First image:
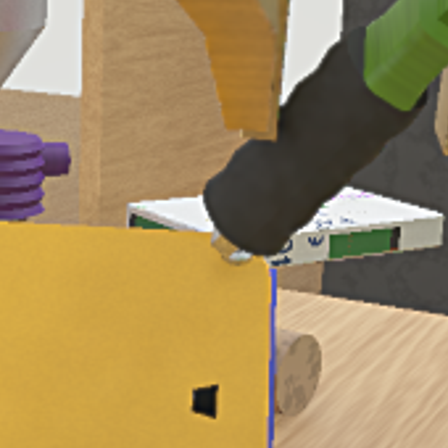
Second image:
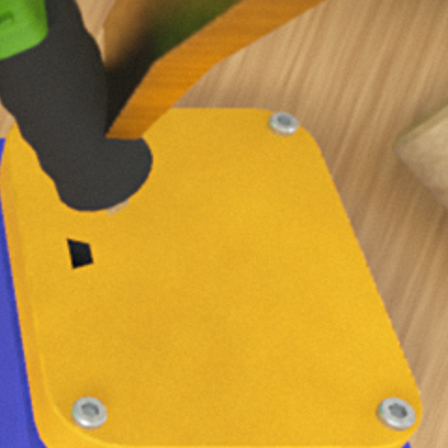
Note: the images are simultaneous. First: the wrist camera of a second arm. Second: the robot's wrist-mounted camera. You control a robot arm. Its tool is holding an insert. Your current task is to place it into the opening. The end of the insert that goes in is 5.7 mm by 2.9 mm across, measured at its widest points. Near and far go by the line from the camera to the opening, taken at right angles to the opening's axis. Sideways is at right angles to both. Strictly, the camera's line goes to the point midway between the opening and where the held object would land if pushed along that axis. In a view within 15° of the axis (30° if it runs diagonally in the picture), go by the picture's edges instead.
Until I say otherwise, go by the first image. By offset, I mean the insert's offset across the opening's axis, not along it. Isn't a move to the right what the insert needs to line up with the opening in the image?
No

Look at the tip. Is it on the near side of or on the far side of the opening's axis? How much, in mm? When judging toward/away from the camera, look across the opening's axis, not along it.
9.4 mm to the far side

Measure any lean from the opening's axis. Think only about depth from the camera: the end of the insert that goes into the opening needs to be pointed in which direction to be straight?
Toward the camera

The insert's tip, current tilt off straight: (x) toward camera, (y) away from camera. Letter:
y

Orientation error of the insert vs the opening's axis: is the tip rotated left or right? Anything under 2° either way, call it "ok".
left

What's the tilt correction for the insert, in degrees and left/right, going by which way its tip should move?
32° right
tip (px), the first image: (220, 240)
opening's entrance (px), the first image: (204, 400)
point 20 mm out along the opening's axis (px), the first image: (208, 304)
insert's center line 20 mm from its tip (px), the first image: (307, 150)
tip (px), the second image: (117, 198)
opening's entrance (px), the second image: (80, 253)
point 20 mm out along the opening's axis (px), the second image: (109, 165)
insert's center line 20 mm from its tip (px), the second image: (65, 104)
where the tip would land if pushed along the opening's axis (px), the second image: (83, 298)
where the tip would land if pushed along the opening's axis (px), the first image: (214, 353)

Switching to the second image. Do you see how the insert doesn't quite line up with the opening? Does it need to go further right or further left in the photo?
It needs to go further left.

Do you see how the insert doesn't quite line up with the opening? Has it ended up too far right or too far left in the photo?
It's ended up too far right.

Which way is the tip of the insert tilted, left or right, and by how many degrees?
Right, 30 degrees

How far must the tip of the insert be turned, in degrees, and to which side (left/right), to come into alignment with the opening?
30 degrees, left
